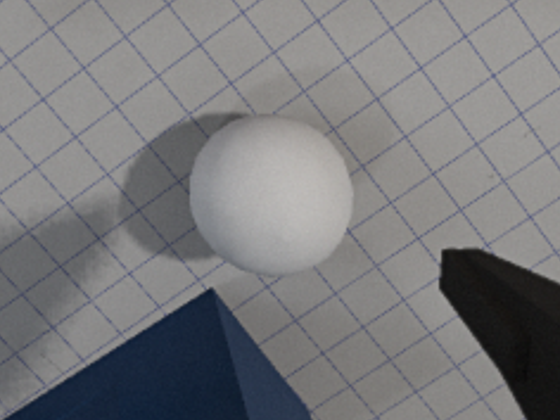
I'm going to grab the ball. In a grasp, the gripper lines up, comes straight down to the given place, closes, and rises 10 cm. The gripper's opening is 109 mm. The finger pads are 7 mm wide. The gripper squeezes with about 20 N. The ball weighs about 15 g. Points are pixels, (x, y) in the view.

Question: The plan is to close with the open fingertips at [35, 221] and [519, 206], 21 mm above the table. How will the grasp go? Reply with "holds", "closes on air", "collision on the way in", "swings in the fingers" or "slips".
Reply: holds
